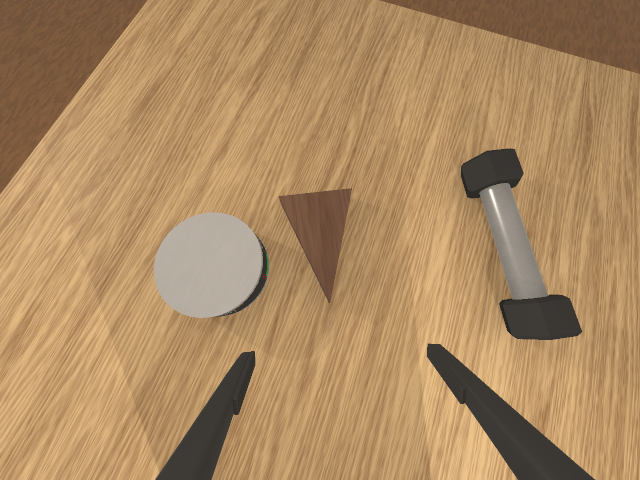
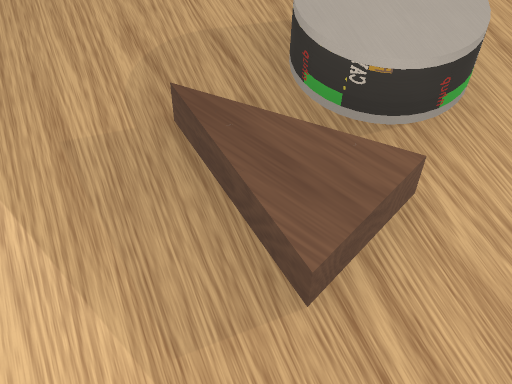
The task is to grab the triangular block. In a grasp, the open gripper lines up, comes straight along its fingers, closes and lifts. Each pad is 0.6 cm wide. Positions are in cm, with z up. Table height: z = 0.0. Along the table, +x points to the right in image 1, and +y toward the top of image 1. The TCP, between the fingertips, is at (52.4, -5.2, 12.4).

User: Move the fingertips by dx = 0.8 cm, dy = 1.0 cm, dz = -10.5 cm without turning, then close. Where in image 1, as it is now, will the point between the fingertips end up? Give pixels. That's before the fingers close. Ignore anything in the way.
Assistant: (338, 317)

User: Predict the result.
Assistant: The fingers miss it, and close on air.

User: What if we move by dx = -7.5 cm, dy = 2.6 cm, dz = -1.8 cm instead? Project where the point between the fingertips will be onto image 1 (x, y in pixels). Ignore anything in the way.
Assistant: (188, 291)

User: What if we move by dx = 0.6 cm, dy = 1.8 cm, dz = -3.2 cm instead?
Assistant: (346, 308)

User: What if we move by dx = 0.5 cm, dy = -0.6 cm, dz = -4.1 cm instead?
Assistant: (343, 352)
